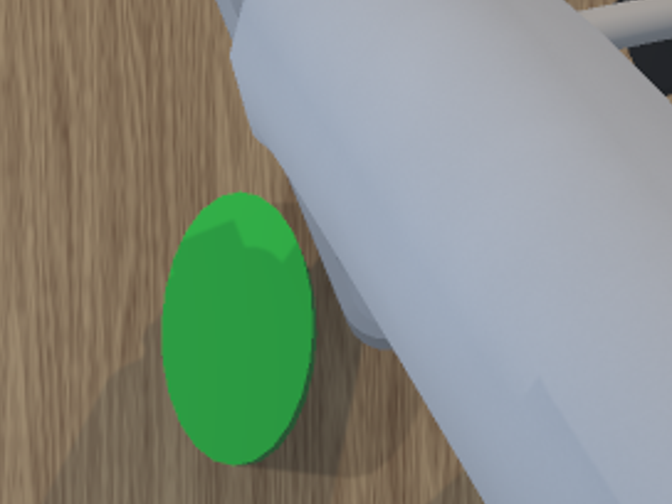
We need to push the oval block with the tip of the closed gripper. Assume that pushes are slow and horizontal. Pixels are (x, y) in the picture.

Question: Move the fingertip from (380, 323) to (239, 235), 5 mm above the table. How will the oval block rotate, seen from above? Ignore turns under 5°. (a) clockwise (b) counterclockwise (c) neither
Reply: b

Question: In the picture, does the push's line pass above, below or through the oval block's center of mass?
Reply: Above it

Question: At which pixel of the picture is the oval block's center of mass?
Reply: (241, 330)

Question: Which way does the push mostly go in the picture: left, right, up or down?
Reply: left
